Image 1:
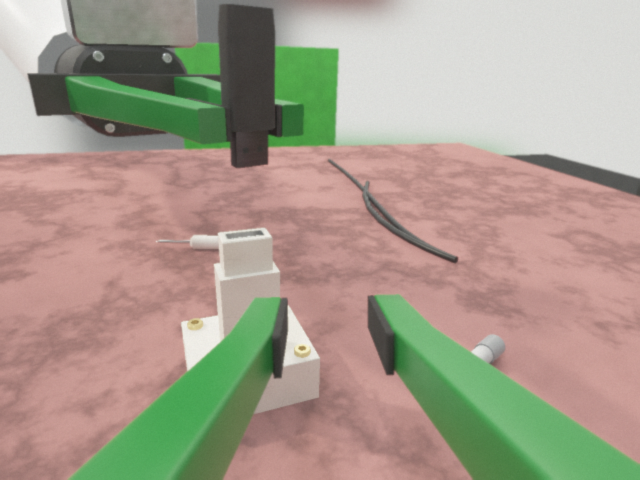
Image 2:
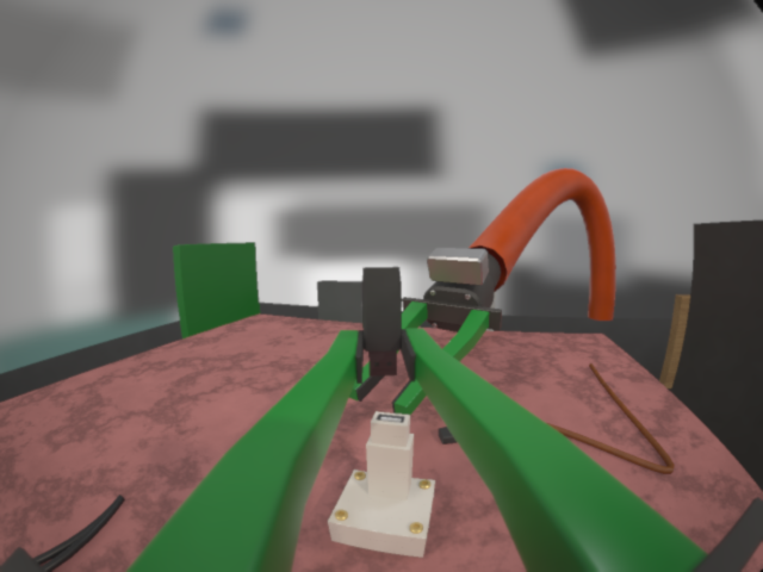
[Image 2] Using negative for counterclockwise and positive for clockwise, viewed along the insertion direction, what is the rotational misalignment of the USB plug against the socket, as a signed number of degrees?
-16°
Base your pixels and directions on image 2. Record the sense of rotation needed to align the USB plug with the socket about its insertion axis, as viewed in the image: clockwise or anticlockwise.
clockwise
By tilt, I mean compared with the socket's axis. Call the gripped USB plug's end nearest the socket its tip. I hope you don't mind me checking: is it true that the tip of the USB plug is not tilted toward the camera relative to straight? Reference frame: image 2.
No
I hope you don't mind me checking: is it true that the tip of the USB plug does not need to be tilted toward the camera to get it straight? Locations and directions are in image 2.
Yes
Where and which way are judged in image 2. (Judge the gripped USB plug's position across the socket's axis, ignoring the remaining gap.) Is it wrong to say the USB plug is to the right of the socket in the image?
Yes
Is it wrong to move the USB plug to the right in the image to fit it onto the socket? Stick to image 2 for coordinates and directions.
No
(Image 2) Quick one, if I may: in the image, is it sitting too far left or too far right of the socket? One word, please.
left
